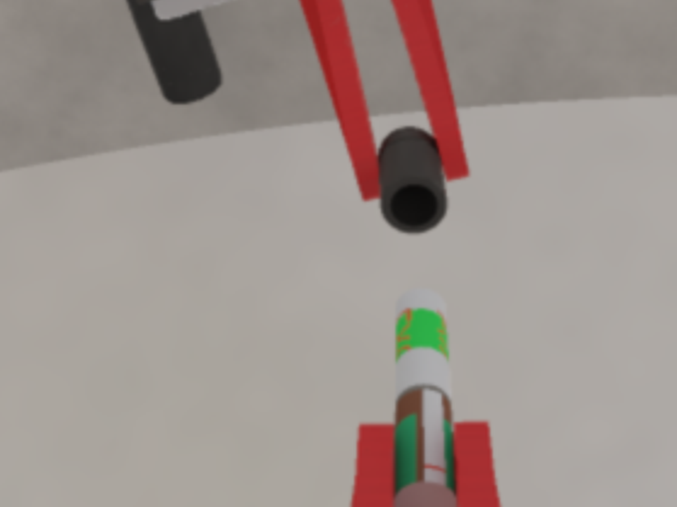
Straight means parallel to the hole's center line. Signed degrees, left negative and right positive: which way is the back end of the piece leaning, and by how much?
-2°

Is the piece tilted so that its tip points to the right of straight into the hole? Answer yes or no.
yes

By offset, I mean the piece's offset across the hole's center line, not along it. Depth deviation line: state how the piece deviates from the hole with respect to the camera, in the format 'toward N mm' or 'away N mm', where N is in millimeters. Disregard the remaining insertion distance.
away 9.2 mm

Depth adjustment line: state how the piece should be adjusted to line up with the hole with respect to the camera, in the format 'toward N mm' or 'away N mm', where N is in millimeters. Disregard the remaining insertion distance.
toward 9.2 mm
